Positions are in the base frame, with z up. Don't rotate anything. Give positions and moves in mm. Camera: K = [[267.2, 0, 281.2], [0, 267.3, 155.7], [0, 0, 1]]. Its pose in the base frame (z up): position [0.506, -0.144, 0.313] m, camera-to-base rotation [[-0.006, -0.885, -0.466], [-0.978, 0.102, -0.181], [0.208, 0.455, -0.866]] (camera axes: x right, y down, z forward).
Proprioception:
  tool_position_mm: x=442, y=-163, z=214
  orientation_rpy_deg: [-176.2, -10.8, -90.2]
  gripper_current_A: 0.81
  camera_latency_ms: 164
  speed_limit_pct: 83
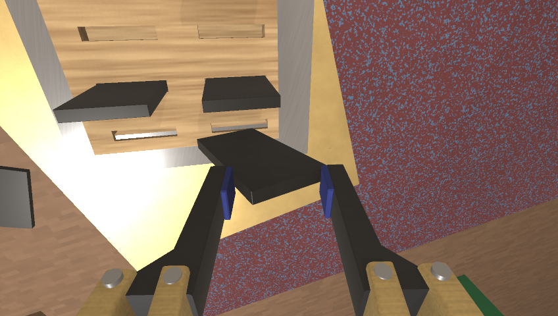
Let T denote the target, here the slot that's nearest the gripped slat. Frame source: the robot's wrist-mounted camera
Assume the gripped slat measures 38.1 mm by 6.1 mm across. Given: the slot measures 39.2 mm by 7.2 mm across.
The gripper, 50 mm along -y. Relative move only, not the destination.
x=0, y=-50, z=0
